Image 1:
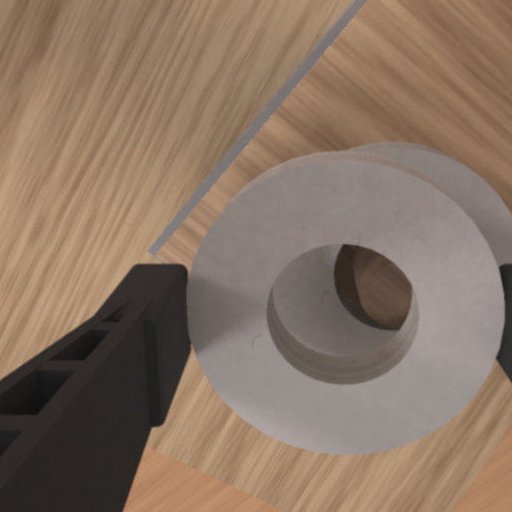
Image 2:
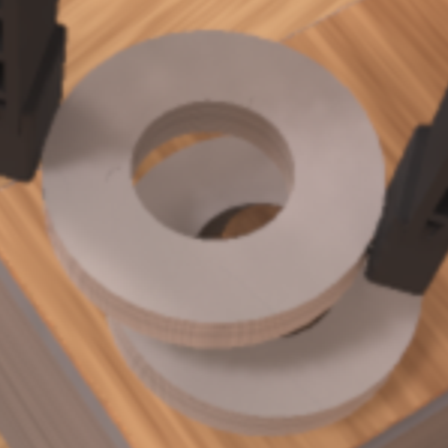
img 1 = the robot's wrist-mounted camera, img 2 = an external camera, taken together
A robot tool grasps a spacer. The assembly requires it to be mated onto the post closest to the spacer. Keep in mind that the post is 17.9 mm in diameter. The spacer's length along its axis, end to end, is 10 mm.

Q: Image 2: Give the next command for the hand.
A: Swing the spacer's tail end 3.9 deg right, pivoting on its leading end. Shift the spacer 13.0 mm right. Then guide it straight on.
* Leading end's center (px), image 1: [342, 293]
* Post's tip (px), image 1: [402, 292]
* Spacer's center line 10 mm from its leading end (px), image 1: [342, 316]
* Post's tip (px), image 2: [274, 243]
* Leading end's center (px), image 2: [209, 199]
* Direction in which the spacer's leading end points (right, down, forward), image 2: [0.02, 0.46, 0.89]
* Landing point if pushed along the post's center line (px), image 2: [205, 212]
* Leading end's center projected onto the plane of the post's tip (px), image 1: [340, 283]
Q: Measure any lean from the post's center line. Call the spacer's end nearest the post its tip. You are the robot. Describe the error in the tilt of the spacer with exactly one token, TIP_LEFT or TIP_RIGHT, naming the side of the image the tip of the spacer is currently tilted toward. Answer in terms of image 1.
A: TIP_RIGHT
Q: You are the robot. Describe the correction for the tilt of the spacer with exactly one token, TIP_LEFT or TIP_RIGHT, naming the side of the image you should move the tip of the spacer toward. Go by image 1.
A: TIP_LEFT
